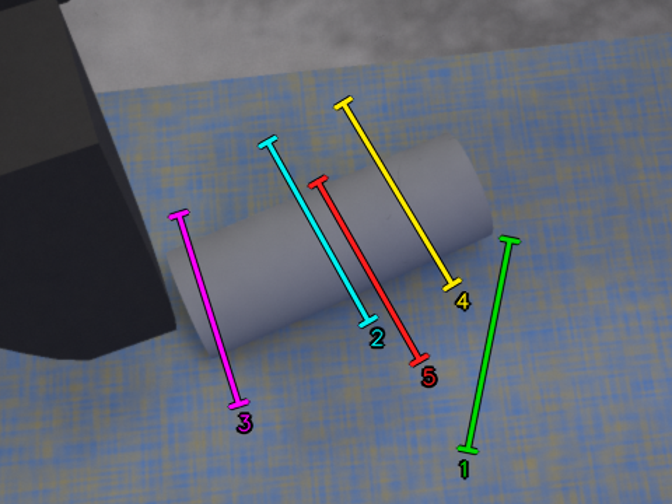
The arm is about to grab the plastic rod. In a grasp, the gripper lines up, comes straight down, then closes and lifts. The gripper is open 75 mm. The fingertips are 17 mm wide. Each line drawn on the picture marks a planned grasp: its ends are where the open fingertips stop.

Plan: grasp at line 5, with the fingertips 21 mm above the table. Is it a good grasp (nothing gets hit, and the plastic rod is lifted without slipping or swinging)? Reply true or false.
true
